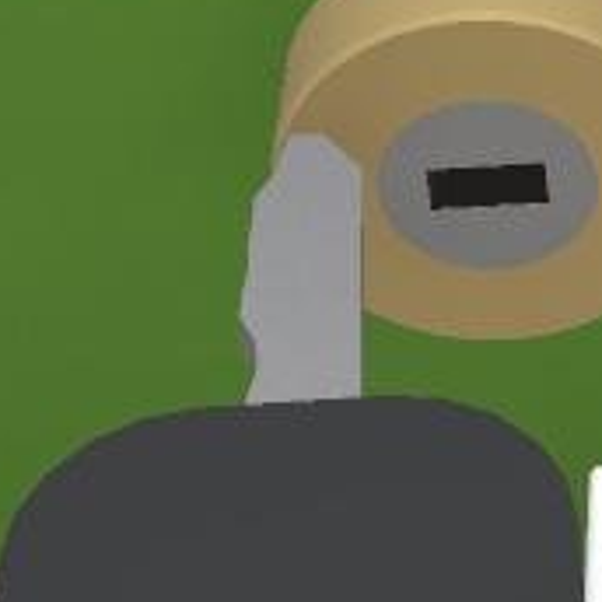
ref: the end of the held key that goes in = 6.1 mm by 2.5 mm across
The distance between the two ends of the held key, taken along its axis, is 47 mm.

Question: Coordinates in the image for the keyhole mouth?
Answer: [487, 186]
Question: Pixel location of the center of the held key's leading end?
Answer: [306, 152]
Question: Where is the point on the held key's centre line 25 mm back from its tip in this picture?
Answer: [295, 504]
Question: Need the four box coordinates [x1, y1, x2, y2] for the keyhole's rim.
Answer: [425, 162, 549, 209]
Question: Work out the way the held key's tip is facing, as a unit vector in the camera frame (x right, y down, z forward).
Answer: [-0.08, -0.50, 0.86]
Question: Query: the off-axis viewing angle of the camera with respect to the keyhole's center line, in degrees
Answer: 41.8 degrees
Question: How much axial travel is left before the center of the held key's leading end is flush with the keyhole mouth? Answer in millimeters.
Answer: 0.2 mm
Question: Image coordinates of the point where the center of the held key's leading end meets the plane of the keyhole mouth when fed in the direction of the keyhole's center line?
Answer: [307, 149]
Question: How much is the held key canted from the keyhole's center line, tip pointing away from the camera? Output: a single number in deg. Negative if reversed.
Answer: 0.8
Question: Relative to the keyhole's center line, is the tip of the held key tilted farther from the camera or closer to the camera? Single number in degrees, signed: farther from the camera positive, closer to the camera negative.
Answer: 0.8
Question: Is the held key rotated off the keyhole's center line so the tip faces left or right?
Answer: Left
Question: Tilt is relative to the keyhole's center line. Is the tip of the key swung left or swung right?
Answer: It's swung left.
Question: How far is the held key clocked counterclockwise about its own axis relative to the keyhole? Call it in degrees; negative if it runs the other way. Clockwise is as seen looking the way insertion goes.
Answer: -3.5
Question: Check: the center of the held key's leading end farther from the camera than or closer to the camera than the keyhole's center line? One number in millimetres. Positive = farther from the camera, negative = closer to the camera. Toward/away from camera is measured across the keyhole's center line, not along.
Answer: -1.5
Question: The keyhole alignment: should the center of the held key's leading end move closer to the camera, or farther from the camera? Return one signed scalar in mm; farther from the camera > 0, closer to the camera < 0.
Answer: 1.5
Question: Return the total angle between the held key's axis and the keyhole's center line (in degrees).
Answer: 3.9 degrees
